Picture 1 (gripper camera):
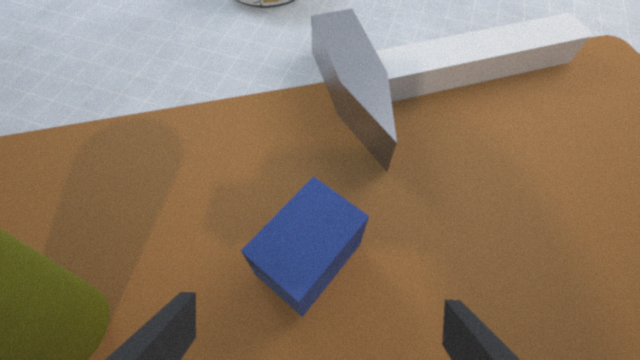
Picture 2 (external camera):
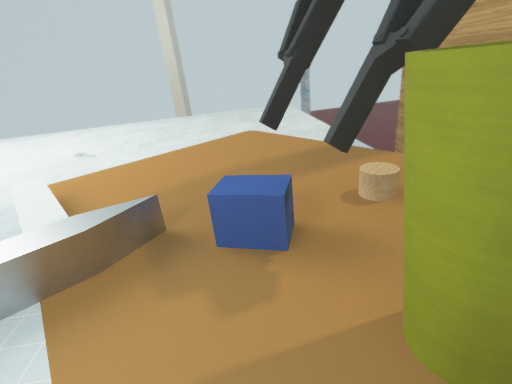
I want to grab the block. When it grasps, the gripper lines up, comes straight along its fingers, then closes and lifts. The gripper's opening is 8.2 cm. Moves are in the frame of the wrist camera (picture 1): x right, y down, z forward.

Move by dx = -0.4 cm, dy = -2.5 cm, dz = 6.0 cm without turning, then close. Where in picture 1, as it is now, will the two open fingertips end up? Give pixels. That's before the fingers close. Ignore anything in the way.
(231, 218) and (392, 222)

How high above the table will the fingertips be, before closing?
2.5 cm

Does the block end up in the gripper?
Yes.
